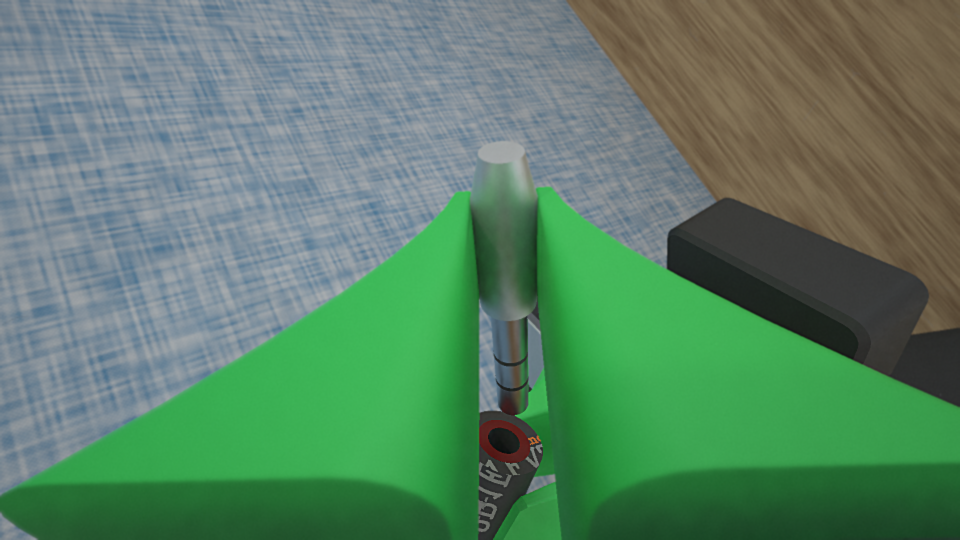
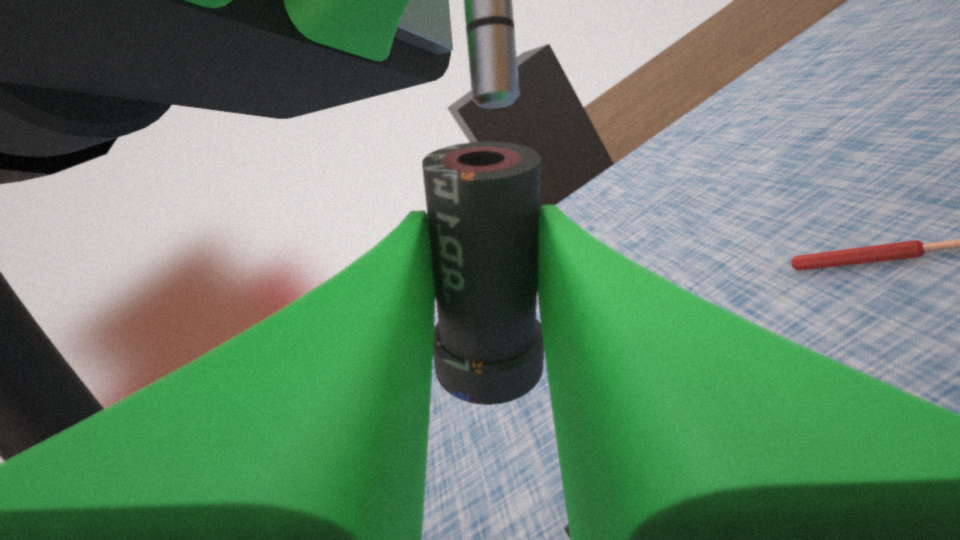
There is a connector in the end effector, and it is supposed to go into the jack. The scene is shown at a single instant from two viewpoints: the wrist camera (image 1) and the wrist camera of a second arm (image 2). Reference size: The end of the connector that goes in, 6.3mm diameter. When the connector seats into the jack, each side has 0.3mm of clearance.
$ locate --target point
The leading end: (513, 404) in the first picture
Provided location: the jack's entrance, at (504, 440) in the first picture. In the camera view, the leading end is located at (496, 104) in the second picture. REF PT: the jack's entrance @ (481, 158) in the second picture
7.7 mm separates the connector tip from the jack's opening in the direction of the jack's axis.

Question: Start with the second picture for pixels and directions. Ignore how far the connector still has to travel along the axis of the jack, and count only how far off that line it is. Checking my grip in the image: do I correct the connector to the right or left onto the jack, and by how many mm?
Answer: Left, 2.3 mm
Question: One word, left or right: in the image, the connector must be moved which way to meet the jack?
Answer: left
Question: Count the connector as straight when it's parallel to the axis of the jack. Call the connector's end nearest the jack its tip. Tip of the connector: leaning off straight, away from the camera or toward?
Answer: Toward
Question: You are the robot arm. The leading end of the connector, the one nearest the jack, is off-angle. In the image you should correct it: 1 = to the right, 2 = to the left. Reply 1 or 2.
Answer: 2
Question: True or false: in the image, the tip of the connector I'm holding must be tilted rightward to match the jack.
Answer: False
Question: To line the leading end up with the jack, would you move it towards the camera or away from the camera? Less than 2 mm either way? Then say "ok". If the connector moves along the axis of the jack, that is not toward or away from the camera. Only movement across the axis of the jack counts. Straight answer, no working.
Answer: ok
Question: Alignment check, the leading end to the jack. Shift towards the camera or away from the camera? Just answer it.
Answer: away
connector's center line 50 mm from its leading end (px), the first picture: (503, 196)
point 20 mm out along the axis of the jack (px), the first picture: (534, 365)
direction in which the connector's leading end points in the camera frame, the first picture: [0.07, 0.75, 0.65]
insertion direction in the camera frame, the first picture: [-0.27, 0.86, 0.43]
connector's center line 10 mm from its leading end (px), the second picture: (489, 25)
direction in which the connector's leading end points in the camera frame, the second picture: [0.09, 0.99, 0.12]
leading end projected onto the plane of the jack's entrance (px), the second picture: (497, 160)
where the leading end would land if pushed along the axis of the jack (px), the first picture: (502, 431)
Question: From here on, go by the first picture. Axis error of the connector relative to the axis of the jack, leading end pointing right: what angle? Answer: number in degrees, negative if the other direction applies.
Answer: 13
